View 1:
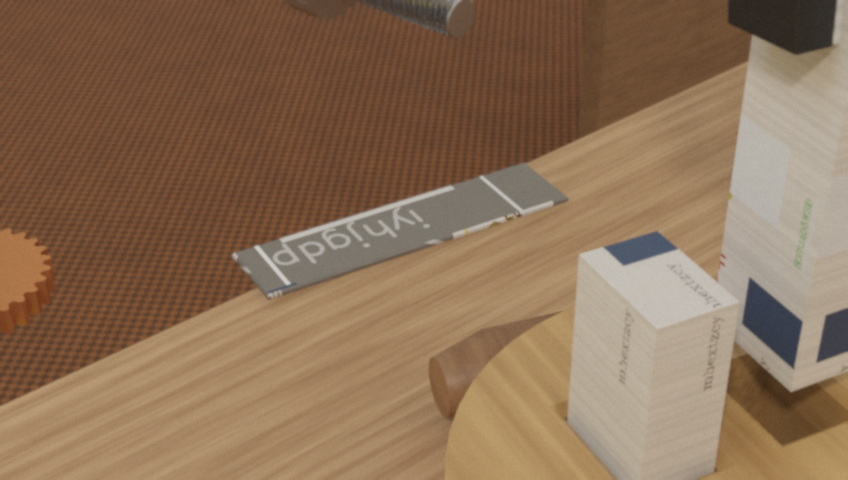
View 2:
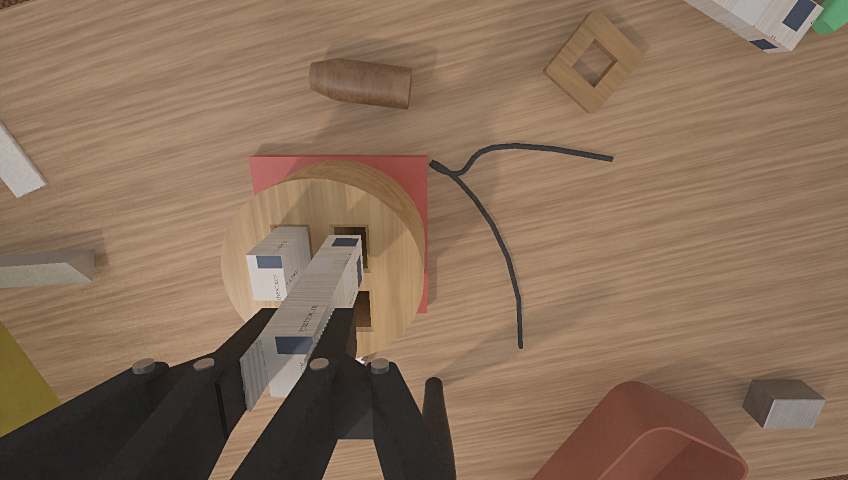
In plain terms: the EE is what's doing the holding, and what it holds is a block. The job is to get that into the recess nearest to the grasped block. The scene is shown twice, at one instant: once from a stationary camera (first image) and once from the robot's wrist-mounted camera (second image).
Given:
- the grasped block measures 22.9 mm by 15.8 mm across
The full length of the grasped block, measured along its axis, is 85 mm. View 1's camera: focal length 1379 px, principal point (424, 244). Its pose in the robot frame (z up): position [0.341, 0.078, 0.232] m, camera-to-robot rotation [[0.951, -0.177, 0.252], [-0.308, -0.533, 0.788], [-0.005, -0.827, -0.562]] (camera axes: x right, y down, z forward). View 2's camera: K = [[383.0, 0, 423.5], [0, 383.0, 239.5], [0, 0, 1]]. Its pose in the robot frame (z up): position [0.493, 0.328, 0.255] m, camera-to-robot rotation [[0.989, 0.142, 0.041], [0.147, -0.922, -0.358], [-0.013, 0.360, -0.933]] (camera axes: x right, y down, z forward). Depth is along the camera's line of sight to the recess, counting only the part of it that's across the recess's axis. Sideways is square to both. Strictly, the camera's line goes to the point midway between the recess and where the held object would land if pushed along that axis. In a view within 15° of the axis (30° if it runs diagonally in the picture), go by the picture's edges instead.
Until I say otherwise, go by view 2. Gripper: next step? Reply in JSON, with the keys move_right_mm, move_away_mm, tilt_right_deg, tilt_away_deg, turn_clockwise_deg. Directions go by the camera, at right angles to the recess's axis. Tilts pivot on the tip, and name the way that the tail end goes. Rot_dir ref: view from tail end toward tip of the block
{"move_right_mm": 0.2, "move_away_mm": 0.3, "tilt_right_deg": 0, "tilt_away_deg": 0, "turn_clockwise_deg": 0}
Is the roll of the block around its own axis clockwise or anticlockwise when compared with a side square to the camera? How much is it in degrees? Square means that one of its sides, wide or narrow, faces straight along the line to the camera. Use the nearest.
28 deg anticlockwise
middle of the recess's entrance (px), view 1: (778, 384)
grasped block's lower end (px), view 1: (784, 343)
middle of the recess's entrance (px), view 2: (350, 249)
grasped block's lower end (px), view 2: (346, 255)
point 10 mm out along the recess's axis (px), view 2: (346, 256)
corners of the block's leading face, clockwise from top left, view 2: (329, 234), (360, 234), (363, 276), (333, 276)
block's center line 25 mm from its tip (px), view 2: (335, 278)
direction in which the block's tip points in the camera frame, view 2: [0.01, -0.36, 0.93]
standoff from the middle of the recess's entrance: 9 mm
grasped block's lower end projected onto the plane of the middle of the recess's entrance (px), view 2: (350, 248)
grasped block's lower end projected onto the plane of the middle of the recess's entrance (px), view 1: (777, 383)
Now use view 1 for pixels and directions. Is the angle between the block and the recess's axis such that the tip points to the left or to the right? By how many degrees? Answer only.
0 deg
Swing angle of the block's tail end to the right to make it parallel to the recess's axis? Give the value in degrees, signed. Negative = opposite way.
0
